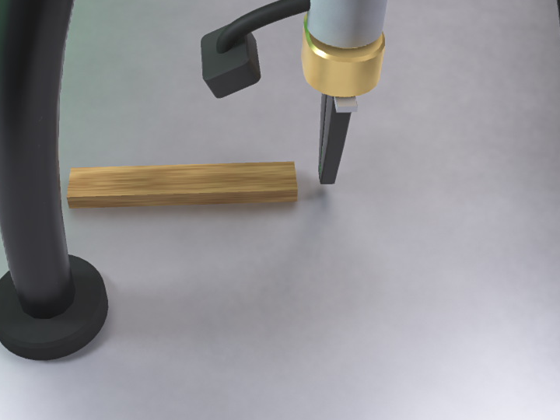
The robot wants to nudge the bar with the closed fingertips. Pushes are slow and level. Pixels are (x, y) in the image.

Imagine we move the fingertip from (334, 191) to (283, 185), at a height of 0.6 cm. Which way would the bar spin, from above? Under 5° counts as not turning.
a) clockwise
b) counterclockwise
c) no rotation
c
